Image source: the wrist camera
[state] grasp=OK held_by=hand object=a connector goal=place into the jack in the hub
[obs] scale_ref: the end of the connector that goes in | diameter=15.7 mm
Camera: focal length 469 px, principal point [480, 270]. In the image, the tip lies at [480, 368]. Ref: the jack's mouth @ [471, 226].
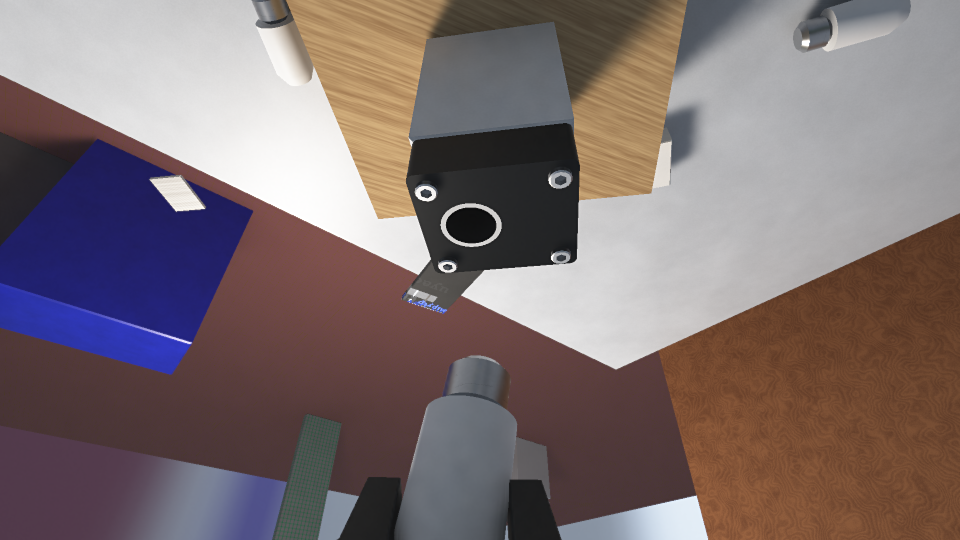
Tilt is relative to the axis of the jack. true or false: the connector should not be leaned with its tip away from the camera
true
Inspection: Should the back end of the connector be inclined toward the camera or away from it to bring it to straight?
The back end should be inclined 4.8° away from the camera.
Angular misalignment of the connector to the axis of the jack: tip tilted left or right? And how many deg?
right, 8.6 deg
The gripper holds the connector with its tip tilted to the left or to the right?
The tip is tilted to the right.
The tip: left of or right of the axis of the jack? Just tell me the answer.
right
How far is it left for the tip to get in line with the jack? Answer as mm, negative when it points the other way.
3.6
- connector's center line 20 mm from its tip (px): [466, 445]
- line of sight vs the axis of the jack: 44.9 deg
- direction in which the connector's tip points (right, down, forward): [0.16, -0.70, 0.70]
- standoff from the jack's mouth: 50.2 mm
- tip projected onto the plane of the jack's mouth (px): [482, 226]
